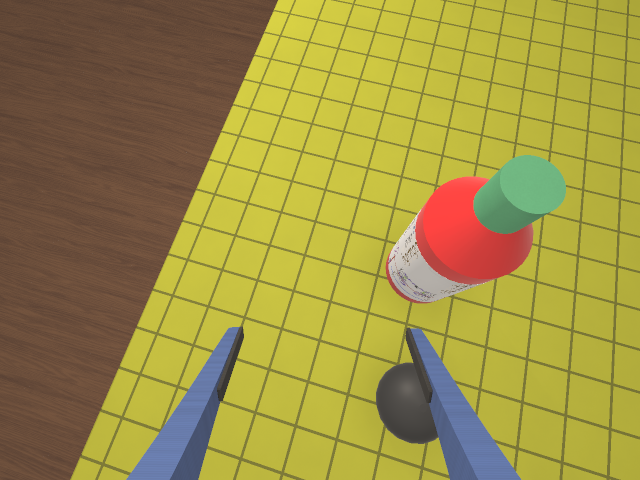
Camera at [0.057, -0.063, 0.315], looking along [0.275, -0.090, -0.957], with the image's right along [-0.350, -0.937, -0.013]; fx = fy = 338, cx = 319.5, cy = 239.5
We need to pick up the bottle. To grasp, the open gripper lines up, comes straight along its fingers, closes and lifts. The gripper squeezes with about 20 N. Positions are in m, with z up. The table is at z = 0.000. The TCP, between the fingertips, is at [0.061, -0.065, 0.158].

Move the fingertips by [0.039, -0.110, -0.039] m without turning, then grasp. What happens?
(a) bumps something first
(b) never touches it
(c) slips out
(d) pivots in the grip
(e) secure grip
e

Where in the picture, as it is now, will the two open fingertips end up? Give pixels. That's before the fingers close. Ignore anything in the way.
[409, 208] and [527, 208]

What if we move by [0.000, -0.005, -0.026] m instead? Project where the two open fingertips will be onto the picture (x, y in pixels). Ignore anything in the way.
[263, 329] and [402, 330]
